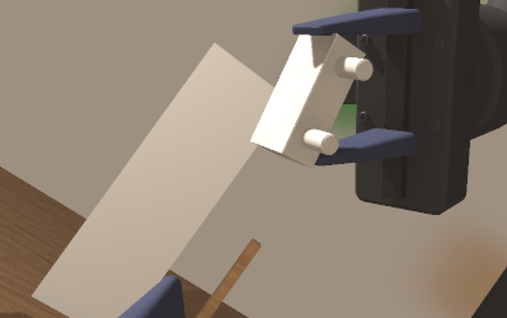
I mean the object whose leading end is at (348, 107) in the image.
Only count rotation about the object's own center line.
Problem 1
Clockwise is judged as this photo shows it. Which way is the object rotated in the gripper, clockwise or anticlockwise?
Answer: clockwise

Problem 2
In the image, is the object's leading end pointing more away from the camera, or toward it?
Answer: toward
